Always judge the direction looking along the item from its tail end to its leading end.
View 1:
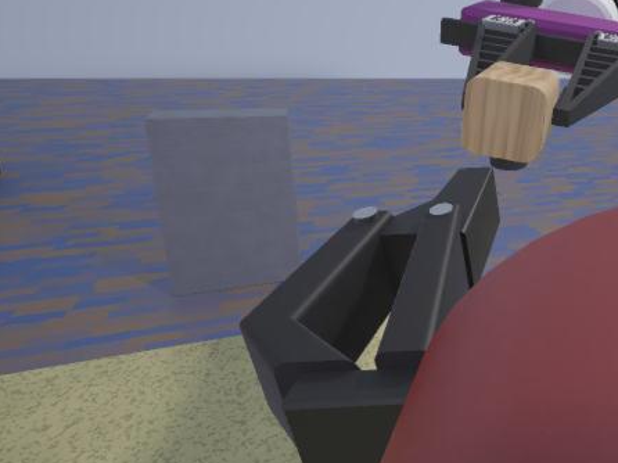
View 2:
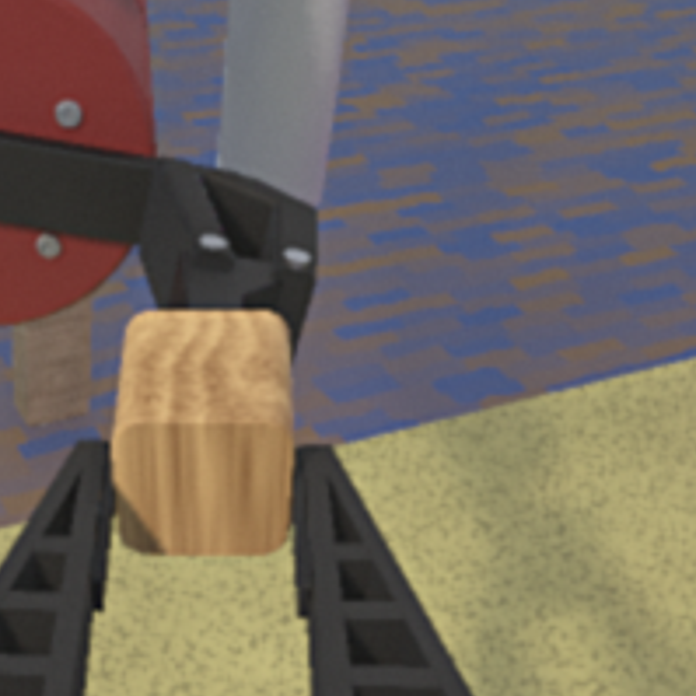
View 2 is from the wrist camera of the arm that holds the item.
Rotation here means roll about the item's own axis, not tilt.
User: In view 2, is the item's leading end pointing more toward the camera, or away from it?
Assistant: Away
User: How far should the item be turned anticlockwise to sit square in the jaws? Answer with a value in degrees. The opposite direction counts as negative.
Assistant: -1
